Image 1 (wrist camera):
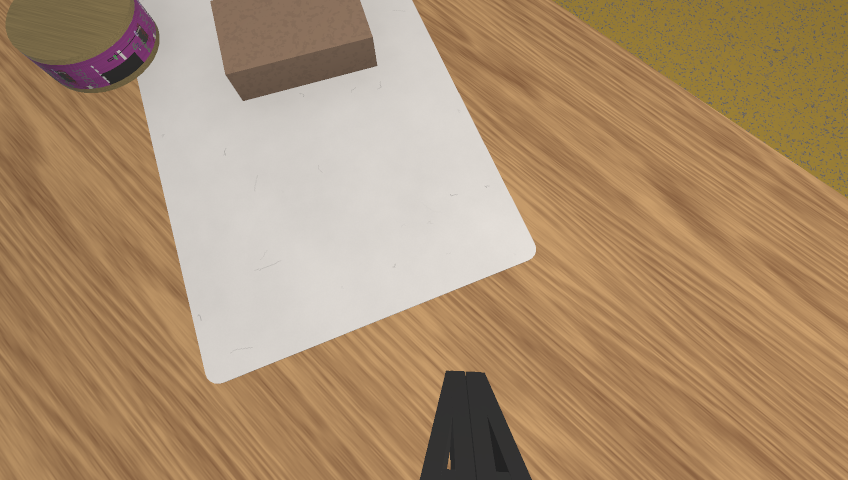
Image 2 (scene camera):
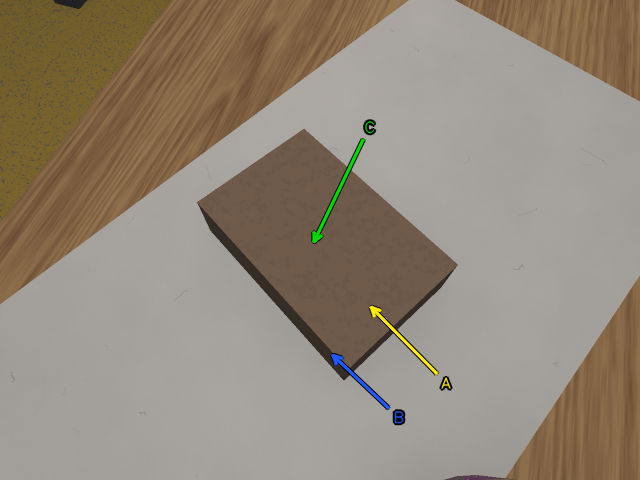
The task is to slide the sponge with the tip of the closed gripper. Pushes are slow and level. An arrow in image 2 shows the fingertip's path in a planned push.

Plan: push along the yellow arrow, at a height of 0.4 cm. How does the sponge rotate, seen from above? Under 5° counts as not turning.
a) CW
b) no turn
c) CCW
b
